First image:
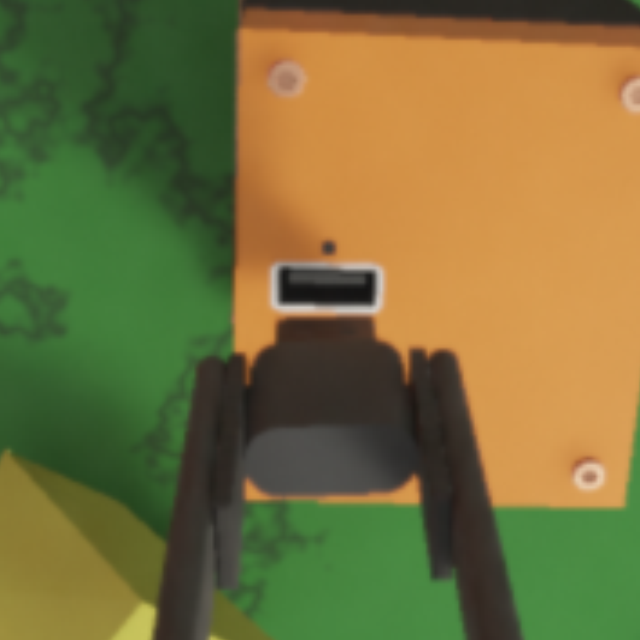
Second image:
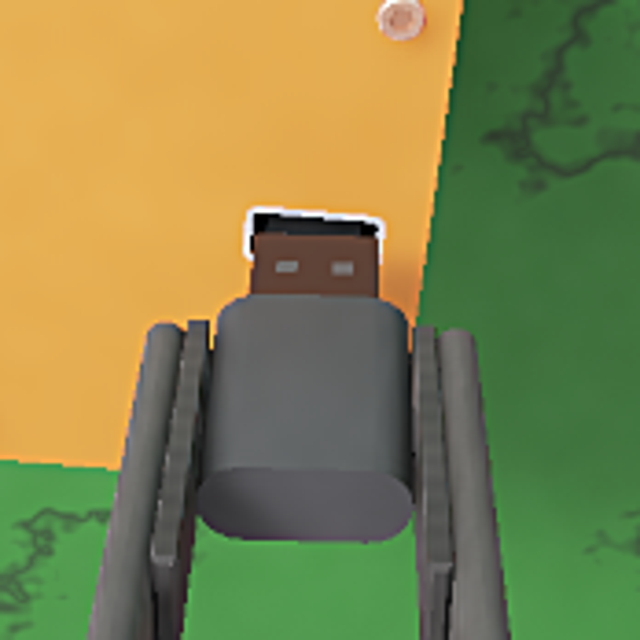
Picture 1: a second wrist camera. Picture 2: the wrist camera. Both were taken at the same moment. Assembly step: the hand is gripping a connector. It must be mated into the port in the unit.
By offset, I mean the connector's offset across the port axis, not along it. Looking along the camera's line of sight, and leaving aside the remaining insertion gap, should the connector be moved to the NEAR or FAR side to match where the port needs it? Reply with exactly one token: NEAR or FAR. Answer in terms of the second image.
FAR
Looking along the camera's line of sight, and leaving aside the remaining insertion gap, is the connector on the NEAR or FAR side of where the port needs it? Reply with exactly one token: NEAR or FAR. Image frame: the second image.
NEAR
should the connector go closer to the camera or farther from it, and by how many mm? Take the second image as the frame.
farther from the camera, 3.0 mm
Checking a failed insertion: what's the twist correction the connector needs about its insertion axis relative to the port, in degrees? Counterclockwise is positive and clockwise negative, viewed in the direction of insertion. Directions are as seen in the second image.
-4°
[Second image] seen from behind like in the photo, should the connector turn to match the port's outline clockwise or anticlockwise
clockwise
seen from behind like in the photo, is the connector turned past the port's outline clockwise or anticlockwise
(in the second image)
anticlockwise
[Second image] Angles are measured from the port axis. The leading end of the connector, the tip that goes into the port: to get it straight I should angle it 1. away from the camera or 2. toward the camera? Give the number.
1
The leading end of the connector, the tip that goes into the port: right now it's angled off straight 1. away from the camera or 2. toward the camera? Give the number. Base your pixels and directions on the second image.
2
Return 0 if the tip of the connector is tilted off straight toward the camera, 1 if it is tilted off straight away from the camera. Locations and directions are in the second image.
0
